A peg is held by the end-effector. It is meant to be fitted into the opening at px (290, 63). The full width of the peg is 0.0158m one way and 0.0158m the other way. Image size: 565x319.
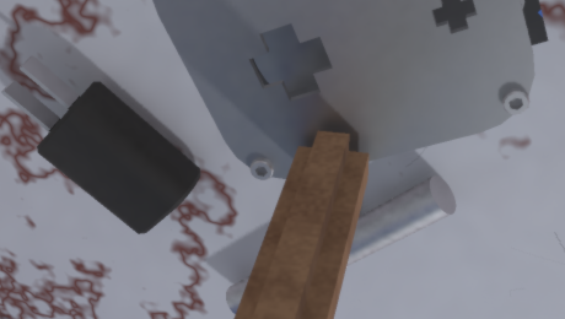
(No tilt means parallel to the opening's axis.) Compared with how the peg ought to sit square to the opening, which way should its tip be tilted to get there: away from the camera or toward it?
Away from the camera
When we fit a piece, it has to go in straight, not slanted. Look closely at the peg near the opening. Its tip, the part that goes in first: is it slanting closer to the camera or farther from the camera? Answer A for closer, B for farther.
A
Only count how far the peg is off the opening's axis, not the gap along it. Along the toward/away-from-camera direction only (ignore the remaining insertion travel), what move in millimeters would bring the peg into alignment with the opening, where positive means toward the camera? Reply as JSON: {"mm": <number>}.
{"mm": 19}
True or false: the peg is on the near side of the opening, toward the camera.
False
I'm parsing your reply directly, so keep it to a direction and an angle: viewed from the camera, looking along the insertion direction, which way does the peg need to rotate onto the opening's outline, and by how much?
counterclockwise 21.7°
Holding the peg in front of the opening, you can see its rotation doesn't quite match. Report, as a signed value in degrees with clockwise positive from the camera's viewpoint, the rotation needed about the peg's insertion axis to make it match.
-21.7 degrees
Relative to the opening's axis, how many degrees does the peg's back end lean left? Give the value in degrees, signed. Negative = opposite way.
2.3
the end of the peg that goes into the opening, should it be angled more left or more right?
left
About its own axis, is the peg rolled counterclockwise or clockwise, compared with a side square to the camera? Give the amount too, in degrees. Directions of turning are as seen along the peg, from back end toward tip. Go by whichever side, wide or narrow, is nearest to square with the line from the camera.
counterclockwise, 13.8°
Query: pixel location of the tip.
(333,162)
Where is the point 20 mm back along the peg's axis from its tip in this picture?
(316,217)
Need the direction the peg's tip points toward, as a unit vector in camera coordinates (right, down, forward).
[0.19, -0.65, 0.74]
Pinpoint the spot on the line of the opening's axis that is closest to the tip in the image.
(288,69)
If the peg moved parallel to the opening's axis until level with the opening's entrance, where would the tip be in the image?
(334,156)
